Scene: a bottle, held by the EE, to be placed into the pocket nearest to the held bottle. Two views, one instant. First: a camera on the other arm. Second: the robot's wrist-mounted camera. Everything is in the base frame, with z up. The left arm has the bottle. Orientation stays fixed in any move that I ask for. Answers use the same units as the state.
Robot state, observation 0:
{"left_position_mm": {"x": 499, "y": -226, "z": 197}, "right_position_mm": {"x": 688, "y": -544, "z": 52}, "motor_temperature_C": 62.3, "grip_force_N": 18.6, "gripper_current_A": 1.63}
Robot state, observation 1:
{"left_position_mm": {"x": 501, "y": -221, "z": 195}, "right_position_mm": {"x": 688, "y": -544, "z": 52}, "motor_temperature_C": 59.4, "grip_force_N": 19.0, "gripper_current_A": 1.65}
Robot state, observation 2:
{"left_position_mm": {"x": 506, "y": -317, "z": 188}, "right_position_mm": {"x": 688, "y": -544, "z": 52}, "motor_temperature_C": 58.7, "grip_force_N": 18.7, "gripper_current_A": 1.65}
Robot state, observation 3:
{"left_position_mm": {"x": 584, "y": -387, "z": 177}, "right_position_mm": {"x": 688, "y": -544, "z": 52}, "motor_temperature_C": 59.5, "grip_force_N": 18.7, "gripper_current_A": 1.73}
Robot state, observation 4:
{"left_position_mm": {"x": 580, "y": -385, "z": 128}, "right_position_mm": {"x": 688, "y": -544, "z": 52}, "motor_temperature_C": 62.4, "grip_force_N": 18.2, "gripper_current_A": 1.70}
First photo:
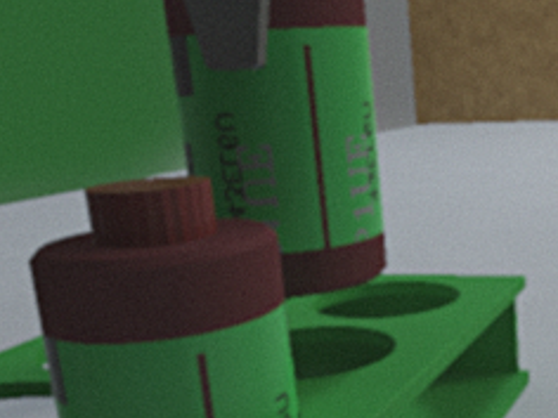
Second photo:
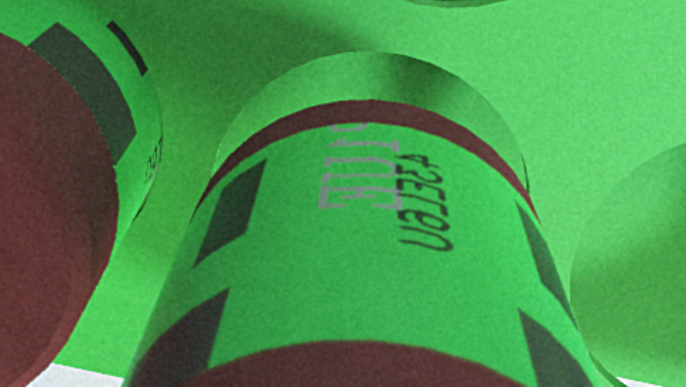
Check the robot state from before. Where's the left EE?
{"x": 580, "y": -385, "z": 128}
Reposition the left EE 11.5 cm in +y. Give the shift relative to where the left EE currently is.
{"x": 0, "y": 115, "z": 0}
